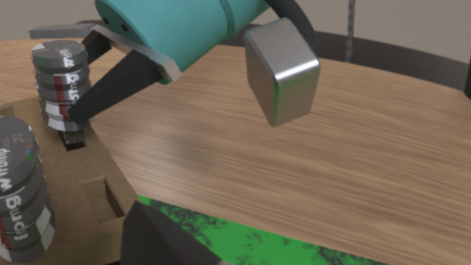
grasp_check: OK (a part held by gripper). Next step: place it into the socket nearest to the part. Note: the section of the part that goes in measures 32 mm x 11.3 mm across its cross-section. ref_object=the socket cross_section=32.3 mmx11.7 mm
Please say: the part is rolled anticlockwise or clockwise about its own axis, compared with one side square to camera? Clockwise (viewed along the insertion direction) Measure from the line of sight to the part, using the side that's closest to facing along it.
anticlockwise
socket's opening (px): (71, 137)
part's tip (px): (70, 132)
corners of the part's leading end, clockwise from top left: (57, 124), (73, 121), (84, 140), (66, 144)
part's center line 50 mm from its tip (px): (58, 54)
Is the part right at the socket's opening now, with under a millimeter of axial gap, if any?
no
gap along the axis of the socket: 3.5 mm
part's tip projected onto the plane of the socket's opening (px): (71, 137)
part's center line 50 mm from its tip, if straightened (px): (58, 54)
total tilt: 0°
